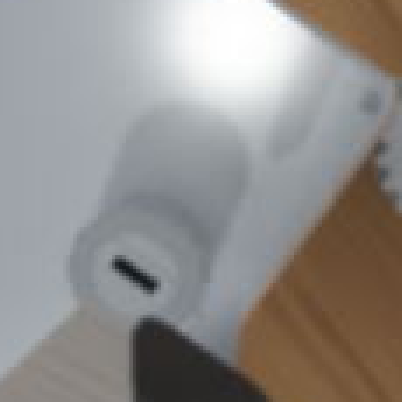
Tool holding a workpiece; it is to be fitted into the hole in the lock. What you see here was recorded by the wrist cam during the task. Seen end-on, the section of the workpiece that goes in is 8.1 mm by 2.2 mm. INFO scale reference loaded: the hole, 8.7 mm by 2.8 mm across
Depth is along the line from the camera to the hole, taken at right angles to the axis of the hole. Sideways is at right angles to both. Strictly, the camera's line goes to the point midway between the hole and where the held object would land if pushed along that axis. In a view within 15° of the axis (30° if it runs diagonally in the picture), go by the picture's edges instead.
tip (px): [221, 282]
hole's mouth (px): [135, 274]
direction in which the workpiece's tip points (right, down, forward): [0.09, -0.18, 0.98]
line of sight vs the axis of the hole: 21.0 degrees
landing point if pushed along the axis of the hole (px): [222, 278]
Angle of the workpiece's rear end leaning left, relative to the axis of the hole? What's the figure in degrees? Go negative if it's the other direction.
0.0
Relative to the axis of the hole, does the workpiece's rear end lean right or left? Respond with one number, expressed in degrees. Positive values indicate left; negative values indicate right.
0.0
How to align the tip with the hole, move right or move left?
left
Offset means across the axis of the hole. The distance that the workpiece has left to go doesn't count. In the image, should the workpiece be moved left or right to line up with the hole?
Left
